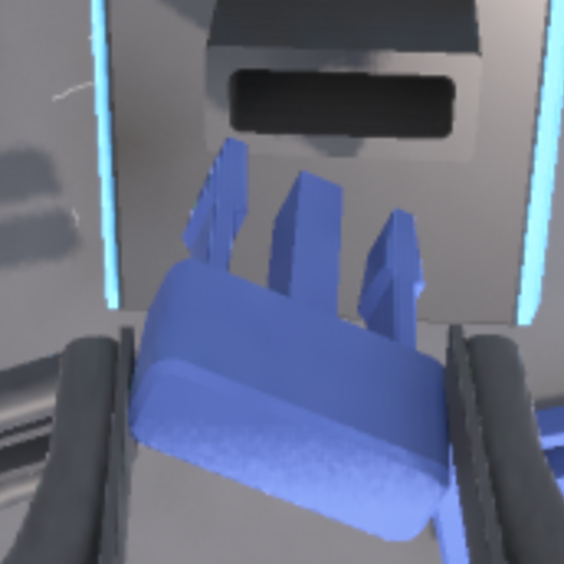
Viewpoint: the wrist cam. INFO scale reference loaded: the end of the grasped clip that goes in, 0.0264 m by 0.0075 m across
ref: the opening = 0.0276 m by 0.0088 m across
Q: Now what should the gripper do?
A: Twist the grasped clip 24° counterclockwise, as seen from its back end. Move the grasped clip 3 mm right and 4 mm closer to the camera. Then push it straight in.
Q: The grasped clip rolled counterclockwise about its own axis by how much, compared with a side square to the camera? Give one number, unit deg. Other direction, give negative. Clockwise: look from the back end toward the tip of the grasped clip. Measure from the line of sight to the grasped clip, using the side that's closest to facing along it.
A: -21
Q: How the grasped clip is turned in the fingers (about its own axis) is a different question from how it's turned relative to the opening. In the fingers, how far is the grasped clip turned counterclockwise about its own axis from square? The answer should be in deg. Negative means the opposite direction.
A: -24
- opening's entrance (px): [341, 104]
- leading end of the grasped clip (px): [308, 201]
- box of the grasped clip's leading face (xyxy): [201, 135, 415, 265]
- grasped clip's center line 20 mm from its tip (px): [300, 295]
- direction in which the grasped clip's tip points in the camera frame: [0.07, -0.56, 0.83]
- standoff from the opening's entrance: 17 mm
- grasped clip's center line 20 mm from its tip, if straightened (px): [300, 295]
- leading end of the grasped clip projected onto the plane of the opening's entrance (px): [314, 133]
